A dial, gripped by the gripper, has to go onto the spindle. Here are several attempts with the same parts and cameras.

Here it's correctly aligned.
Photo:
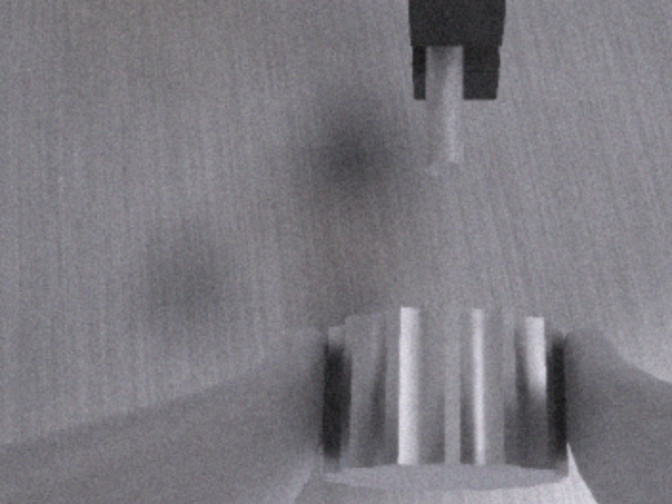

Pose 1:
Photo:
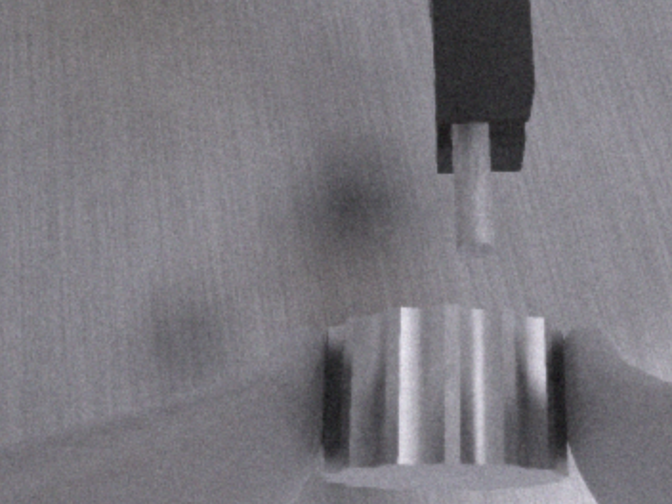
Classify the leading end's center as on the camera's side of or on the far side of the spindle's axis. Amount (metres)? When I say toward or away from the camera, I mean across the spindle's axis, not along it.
Camera's side, 0.001 m

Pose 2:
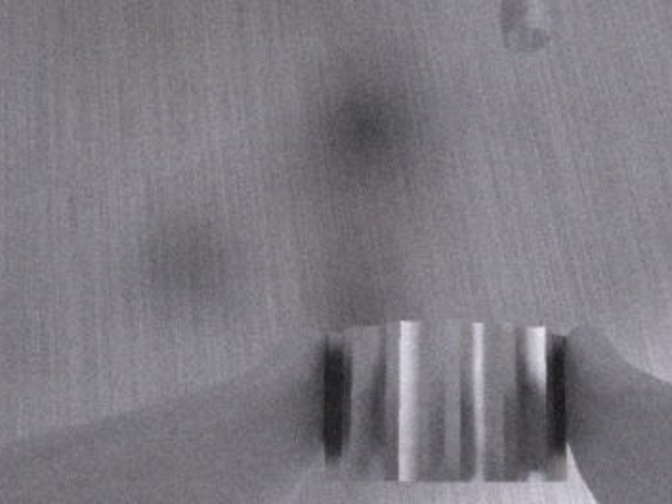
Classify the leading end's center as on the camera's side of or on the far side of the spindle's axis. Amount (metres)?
Far side, 0.031 m

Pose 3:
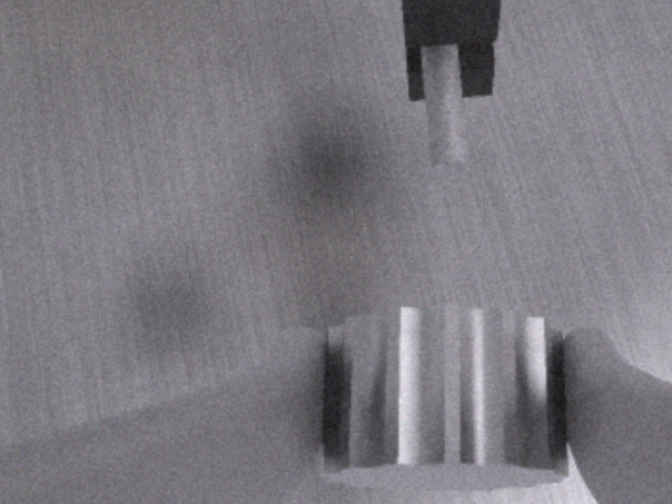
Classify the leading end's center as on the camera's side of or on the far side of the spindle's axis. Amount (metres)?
Far side, 0.001 m

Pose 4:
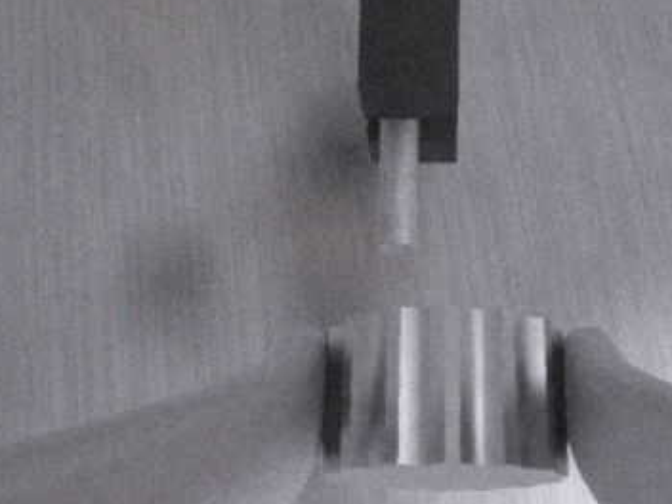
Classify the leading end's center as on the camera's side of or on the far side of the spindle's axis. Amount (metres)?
Camera's side, 0.001 m

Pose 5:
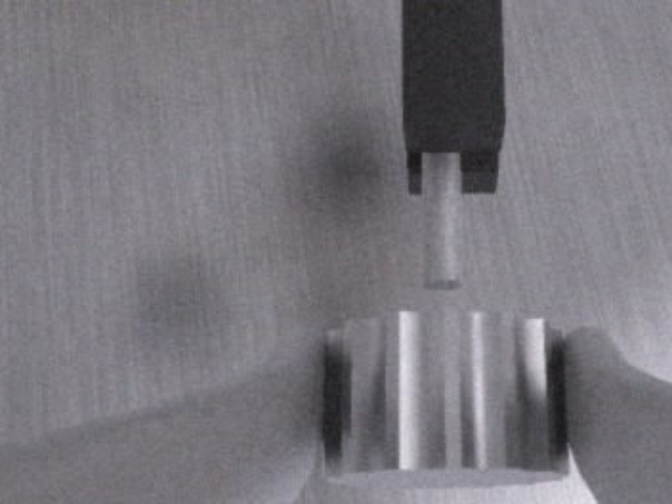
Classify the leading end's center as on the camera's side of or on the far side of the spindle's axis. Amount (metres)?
0.000 m

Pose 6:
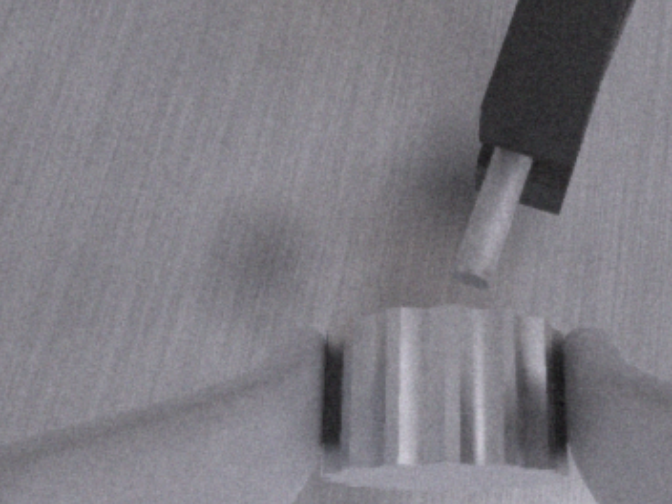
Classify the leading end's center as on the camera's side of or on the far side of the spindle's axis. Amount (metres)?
Far side, 0.004 m

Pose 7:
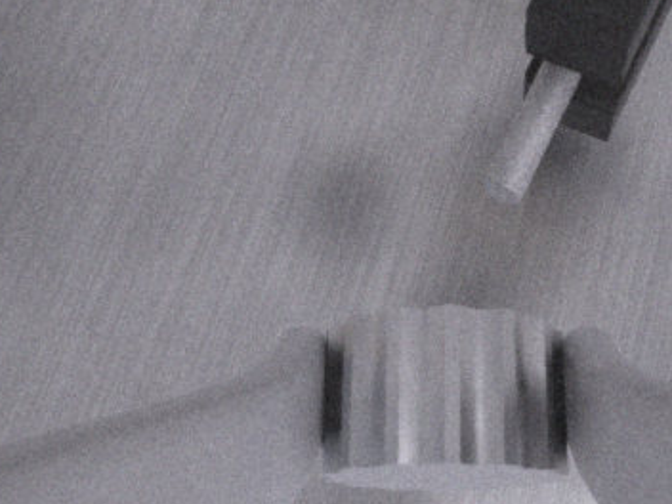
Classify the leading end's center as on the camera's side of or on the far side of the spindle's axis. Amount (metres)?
Far side, 0.011 m
